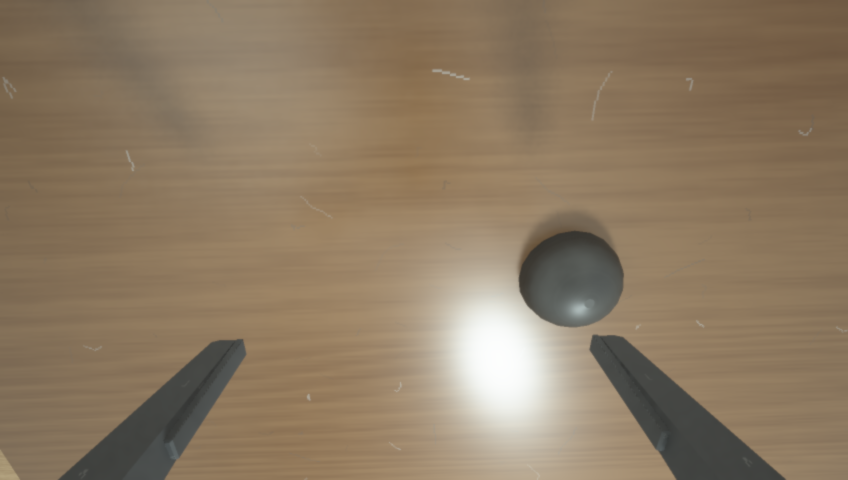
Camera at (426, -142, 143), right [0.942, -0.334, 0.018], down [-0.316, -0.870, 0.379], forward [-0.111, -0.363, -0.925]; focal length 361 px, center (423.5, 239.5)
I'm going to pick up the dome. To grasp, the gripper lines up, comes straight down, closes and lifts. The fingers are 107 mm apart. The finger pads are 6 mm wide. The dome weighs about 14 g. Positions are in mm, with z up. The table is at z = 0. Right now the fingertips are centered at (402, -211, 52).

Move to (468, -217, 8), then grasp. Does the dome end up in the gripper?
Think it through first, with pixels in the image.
Open fingertips: (445, 241) and (705, 239)
Their height above the table: 8 mm
Way in: clear.
The fingers overlap it by 5 mm from their tips.
They only catch its edge, so the first finger pushes it aside.
Answer: No
